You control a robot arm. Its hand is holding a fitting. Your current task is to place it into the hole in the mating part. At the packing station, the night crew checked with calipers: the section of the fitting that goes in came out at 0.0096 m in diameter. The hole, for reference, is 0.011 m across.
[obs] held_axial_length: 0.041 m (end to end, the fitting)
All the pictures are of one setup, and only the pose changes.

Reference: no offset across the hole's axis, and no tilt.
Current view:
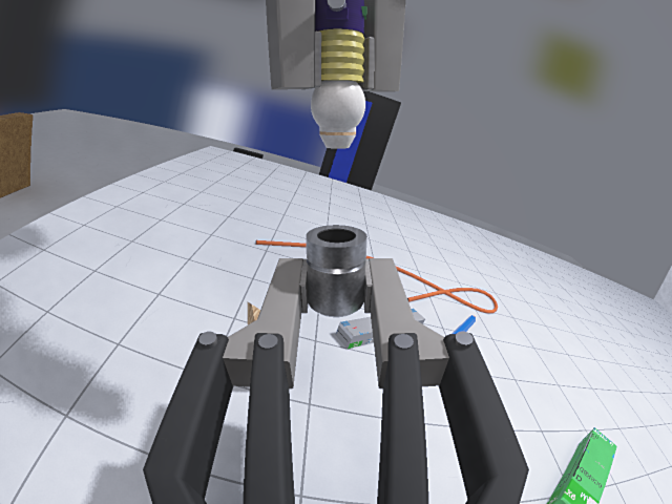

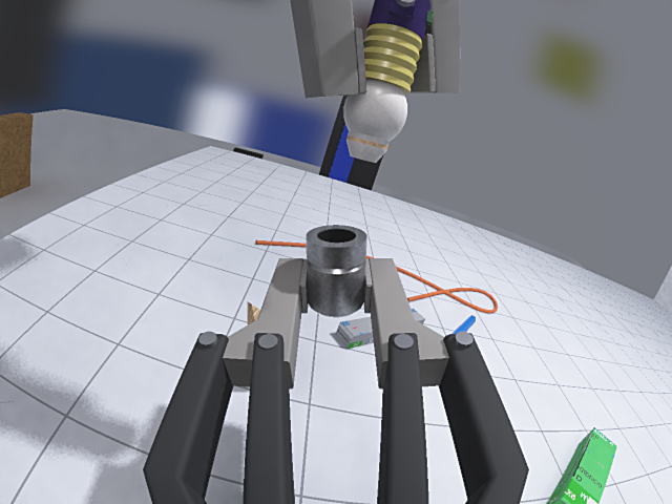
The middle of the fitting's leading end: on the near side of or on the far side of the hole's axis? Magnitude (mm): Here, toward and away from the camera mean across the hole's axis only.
near side, 14 mm
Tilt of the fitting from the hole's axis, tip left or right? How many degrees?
left, 13°
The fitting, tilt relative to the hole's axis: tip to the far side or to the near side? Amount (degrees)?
near side, 6°
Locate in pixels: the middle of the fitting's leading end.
[363, 159]
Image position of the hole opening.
[336, 235]
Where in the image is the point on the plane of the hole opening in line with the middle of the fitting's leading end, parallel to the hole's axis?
[359, 256]
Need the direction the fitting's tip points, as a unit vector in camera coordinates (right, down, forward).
[-0.23, 0.92, 0.32]

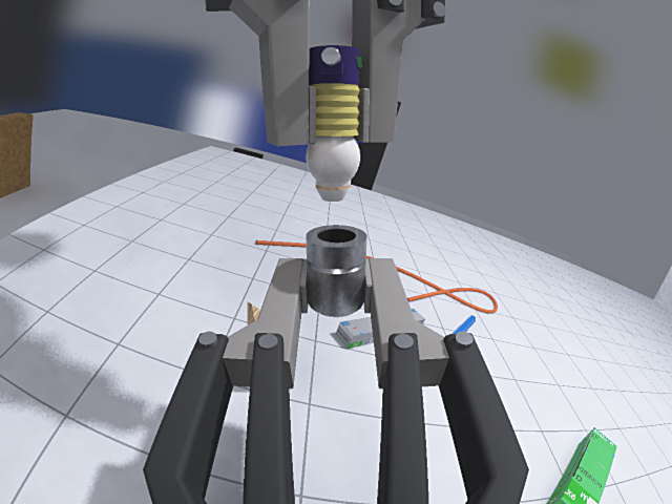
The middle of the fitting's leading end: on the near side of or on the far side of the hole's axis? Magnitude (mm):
near side, 1 mm
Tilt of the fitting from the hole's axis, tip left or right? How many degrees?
0°
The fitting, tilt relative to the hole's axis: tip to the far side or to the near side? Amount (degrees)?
0°
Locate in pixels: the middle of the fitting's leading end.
[332, 198]
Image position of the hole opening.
[336, 235]
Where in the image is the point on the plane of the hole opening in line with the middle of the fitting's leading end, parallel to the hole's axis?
[332, 236]
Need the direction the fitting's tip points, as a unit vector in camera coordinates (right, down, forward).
[-0.01, 0.91, 0.41]

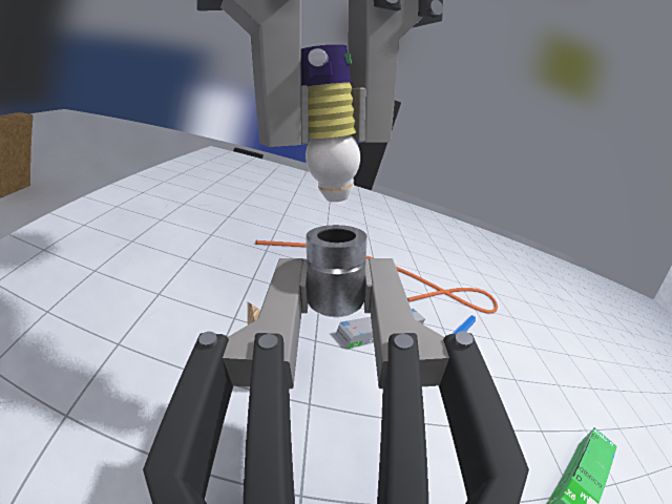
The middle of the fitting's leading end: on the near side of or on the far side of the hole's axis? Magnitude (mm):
near side, 1 mm
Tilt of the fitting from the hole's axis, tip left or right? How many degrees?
right, 6°
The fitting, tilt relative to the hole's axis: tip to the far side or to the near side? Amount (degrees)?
far side, 3°
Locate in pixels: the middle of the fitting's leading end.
[337, 198]
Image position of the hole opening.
[336, 235]
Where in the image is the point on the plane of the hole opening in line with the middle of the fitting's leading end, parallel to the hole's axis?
[336, 237]
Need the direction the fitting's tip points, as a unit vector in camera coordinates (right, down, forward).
[0.10, 0.89, 0.45]

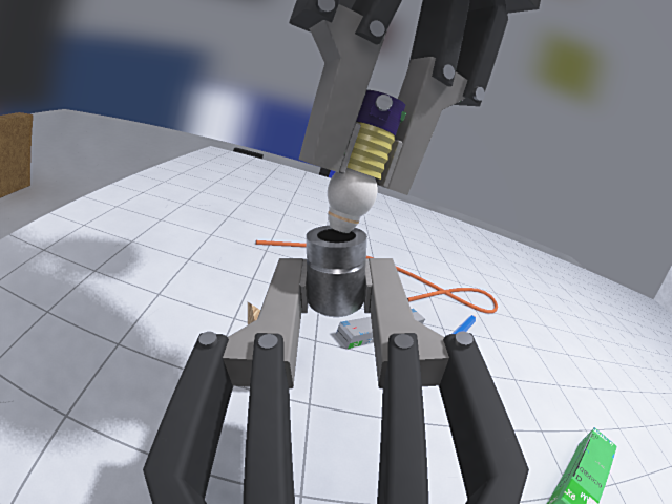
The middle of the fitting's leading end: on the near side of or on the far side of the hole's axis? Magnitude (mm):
far side, 2 mm
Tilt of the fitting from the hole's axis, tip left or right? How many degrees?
left, 18°
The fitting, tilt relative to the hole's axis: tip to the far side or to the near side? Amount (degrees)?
near side, 9°
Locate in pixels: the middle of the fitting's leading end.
[339, 229]
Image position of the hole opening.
[336, 235]
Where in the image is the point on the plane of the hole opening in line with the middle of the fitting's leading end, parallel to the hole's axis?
[339, 233]
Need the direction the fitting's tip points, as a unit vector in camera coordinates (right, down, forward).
[-0.31, 0.92, 0.25]

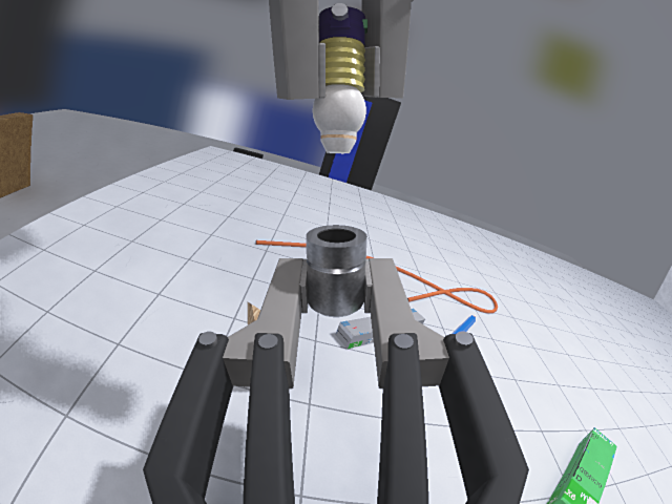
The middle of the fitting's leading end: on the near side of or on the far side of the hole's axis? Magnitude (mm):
0 mm
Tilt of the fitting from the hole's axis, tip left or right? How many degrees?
left, 1°
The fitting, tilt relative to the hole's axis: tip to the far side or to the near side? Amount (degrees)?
near side, 12°
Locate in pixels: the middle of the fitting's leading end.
[337, 152]
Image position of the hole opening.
[336, 235]
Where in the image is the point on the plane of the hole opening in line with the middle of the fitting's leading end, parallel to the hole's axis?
[336, 235]
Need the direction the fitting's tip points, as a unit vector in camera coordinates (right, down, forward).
[-0.03, 0.98, 0.22]

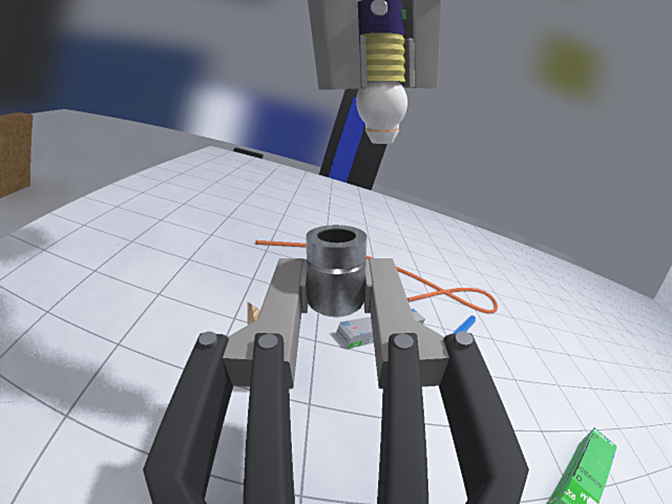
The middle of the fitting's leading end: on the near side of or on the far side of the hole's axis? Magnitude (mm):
far side, 8 mm
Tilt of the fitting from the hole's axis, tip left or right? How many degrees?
right, 3°
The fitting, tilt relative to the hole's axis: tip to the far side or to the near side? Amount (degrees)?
far side, 5°
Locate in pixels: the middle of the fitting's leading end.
[382, 142]
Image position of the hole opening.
[336, 235]
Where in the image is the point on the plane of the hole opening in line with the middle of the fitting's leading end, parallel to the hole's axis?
[378, 227]
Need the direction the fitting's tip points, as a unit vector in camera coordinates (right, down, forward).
[0.04, 0.88, 0.48]

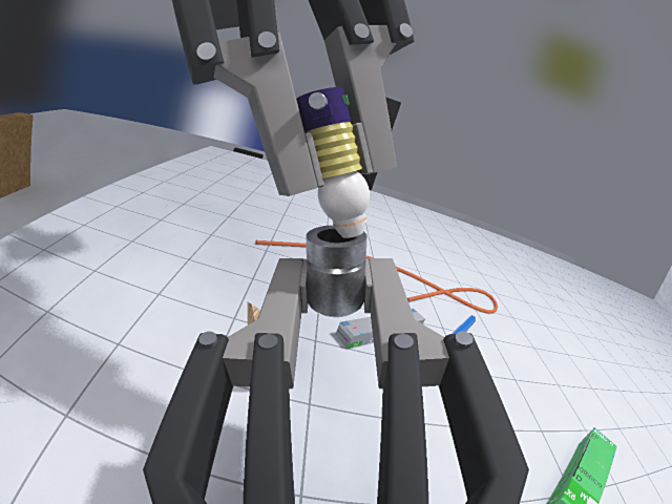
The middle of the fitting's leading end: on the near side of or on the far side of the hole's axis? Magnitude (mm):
near side, 1 mm
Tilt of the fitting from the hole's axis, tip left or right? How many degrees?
right, 14°
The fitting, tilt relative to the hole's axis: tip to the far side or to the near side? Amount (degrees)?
near side, 7°
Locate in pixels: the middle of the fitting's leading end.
[352, 234]
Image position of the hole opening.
[336, 235]
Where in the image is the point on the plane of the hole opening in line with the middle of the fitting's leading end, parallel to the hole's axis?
[352, 237]
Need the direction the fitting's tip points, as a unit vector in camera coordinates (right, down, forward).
[0.23, 0.93, 0.29]
